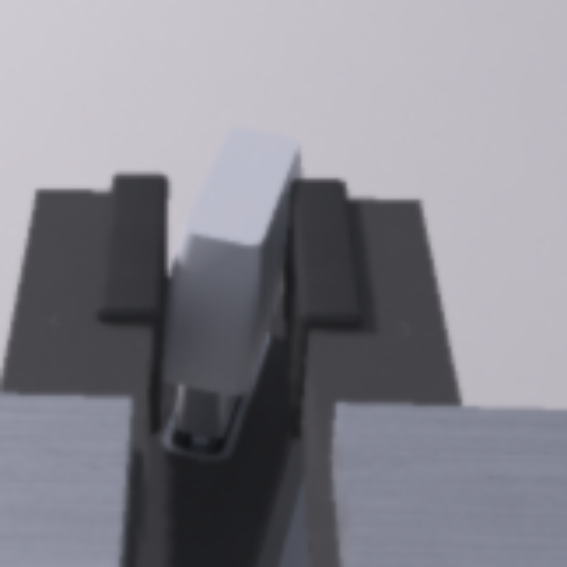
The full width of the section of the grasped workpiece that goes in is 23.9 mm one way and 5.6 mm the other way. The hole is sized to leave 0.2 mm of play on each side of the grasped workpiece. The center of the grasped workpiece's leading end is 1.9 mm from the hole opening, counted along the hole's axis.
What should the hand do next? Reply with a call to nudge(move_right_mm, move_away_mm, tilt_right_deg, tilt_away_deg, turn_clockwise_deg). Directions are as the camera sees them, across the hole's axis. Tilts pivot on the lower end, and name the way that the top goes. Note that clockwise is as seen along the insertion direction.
nudge(0.0, -0.2, 0, 0, 0)
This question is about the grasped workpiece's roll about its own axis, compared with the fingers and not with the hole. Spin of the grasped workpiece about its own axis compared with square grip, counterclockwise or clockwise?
clockwise
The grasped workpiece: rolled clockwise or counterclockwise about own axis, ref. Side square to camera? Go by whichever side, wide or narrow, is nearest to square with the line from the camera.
clockwise
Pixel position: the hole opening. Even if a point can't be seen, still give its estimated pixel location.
[219, 385]
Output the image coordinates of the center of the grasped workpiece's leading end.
[221, 371]
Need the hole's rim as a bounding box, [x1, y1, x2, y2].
[172, 323, 261, 454]
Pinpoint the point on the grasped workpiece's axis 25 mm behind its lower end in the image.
[244, 184]
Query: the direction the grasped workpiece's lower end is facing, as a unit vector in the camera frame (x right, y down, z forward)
[-0.10, 0.77, 0.62]
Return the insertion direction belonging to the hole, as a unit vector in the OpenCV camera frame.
[-0.10, 0.78, 0.62]
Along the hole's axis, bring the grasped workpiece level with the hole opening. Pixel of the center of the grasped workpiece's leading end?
[219, 384]
